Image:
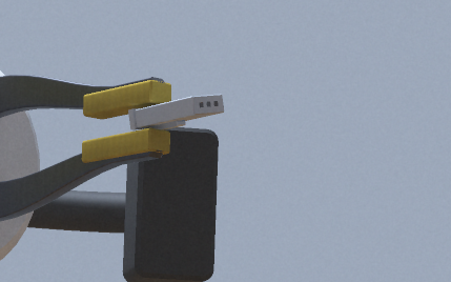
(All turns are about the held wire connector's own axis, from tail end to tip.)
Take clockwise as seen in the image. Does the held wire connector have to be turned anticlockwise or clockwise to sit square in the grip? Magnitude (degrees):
Clockwise, 12°
